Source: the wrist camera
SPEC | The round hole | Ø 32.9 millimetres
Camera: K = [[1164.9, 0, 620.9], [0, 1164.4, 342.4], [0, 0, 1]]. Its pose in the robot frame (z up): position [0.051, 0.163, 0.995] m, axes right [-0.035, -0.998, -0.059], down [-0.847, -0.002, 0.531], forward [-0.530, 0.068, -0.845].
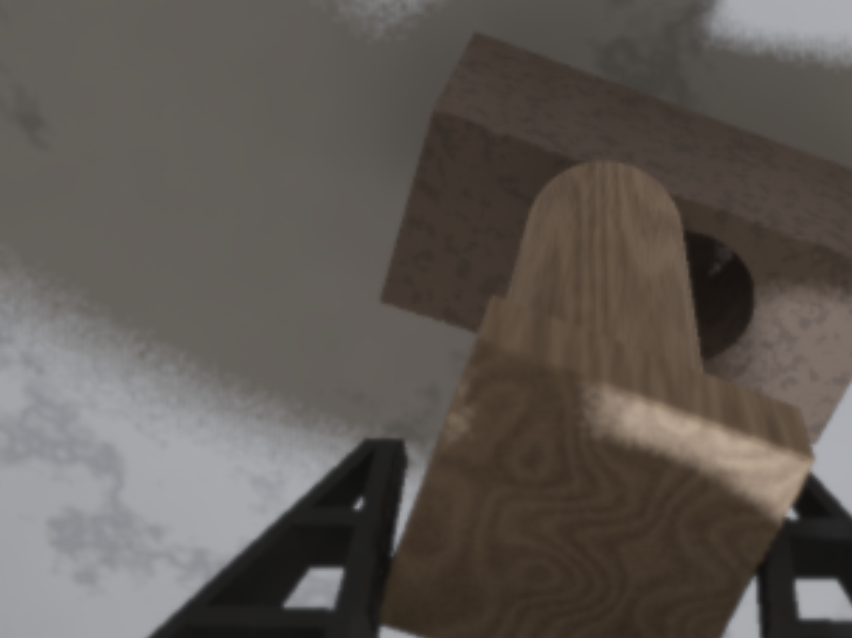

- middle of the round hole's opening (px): [678, 299]
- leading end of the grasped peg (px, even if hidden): [604, 234]
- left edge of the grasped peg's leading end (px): [536, 229]
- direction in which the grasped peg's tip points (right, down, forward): [0.00, -0.39, 0.92]
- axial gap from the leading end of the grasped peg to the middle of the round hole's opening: 6.8 mm
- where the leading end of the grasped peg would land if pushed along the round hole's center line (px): [606, 219]
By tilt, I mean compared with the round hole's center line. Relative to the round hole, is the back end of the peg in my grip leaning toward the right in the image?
Yes
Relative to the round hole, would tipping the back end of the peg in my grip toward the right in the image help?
No
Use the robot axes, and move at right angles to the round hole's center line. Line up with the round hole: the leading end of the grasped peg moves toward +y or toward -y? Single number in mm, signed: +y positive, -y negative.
-14.5
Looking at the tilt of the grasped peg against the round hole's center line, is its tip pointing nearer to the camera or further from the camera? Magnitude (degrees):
further, 9 deg
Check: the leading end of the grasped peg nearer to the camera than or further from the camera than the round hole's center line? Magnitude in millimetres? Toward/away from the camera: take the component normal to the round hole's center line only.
nearer, 17.3 mm
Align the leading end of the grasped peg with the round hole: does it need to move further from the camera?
yes
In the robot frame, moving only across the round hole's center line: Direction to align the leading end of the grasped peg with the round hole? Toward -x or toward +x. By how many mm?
-x, 18.9 mm
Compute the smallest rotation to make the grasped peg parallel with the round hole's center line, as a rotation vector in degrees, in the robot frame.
[-3, -9, 0]
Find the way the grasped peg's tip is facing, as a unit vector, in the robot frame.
[-0.16, 0.06, -0.99]
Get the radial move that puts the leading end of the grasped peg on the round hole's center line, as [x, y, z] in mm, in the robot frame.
[-18.9, -14.5, 0.0]
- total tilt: 10 deg
